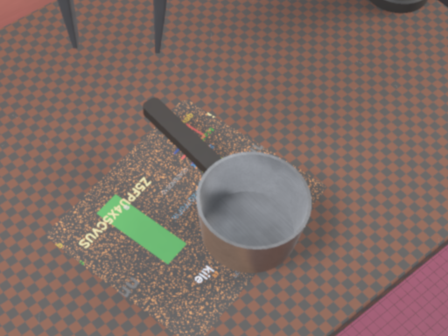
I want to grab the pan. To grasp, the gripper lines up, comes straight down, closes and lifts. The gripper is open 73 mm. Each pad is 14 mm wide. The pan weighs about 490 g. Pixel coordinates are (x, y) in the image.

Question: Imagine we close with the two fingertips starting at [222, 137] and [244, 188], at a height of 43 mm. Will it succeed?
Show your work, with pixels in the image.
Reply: Way in: clear.
The fingers overlap it by 24 mm from their tips.
Width at the pads: 6 mm
Once gripped, the pads press on it about 5° from head-on.
Weight: about 490 g
Center of mass: [245, 213], 50 mm horizontally from the middle of where it's gripped
The pads can hold that.
Answer: Yes
